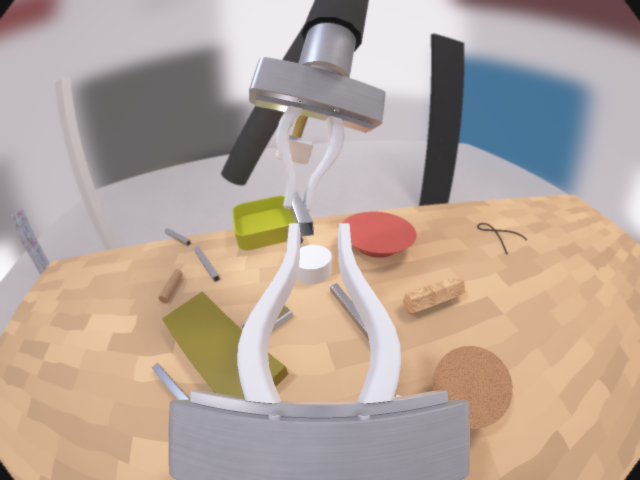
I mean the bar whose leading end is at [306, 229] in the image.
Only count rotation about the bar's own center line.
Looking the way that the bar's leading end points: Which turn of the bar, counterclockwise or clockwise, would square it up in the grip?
counterclockwise
